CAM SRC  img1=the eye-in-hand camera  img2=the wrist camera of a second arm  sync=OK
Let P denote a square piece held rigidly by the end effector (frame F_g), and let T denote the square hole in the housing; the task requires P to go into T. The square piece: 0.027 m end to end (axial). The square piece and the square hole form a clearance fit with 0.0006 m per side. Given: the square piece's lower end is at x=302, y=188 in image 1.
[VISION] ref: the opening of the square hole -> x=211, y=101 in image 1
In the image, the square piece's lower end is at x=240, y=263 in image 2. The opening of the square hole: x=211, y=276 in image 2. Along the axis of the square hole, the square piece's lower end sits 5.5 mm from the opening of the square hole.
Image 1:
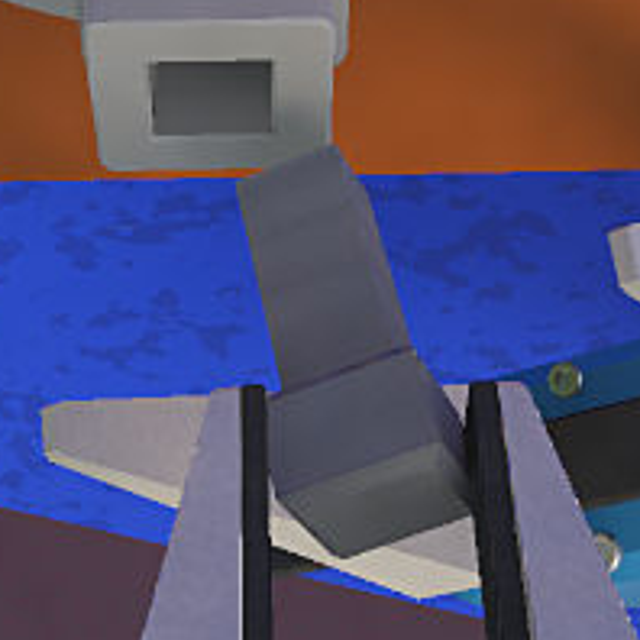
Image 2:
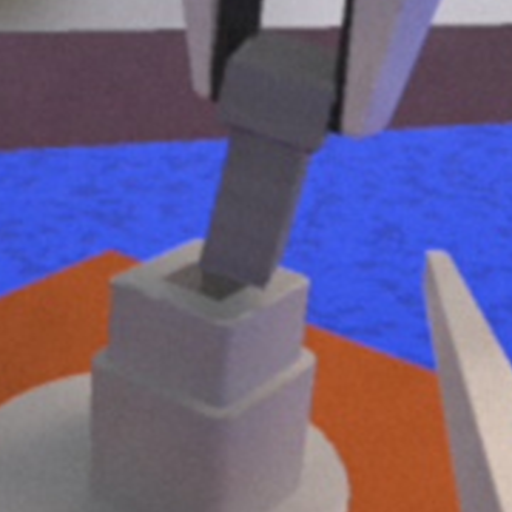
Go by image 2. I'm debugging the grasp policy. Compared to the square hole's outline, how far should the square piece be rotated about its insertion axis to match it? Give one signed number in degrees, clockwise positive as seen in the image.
20°

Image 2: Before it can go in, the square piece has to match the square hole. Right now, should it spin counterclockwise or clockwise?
clockwise

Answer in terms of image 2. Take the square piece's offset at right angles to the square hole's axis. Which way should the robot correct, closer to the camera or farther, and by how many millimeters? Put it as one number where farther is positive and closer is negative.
+7.5 mm

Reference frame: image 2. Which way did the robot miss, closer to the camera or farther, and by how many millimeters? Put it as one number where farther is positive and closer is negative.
-7.5 mm

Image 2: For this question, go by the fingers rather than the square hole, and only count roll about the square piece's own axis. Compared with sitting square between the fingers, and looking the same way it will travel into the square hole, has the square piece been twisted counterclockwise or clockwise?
counterclockwise

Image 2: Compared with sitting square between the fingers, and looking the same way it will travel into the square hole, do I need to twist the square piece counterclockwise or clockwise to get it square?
clockwise

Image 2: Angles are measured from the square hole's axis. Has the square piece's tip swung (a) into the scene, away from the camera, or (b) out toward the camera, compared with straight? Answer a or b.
a

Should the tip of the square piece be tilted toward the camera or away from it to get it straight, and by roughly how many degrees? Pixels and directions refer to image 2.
Toward the camera, 6°

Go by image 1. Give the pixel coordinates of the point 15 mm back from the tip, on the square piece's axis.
x=346, y=355

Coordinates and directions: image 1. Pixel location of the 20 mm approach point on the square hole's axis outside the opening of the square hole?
x=211, y=324

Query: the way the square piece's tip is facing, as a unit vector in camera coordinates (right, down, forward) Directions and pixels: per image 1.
[-0.19, -0.73, 0.66]

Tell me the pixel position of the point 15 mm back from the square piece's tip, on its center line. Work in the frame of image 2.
x=269, y=152

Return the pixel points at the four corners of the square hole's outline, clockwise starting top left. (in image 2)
x=158, y=276, x=203, y=255, x=262, y=276, x=219, y=300

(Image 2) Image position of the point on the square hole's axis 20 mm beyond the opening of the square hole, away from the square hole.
x=222, y=127

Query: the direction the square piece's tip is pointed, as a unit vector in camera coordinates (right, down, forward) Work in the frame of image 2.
[-0.21, 0.85, 0.48]

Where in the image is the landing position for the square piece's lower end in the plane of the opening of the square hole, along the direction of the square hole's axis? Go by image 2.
x=236, y=304

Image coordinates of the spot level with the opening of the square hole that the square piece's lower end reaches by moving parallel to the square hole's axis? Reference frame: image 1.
x=300, y=132

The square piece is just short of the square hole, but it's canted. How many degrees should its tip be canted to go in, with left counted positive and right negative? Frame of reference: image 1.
-10°

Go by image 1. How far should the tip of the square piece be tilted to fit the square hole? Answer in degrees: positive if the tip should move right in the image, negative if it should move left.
+10°
